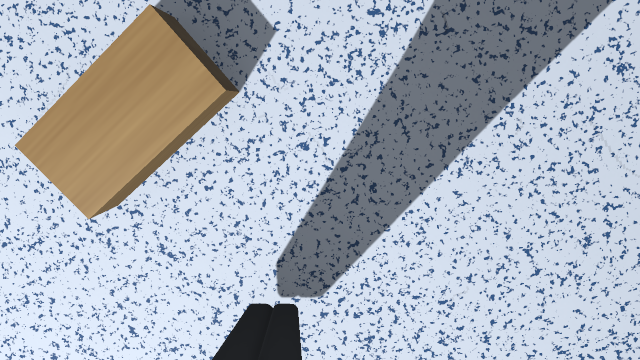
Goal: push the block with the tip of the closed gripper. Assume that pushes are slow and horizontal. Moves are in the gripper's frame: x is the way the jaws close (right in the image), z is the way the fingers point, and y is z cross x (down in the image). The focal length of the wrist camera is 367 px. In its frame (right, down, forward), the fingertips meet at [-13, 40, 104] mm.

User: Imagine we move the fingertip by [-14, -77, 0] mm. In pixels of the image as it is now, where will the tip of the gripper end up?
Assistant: [202, 32]

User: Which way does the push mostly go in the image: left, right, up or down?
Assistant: up

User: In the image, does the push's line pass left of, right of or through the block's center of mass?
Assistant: Right of it

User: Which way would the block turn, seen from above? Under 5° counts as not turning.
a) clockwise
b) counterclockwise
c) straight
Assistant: b
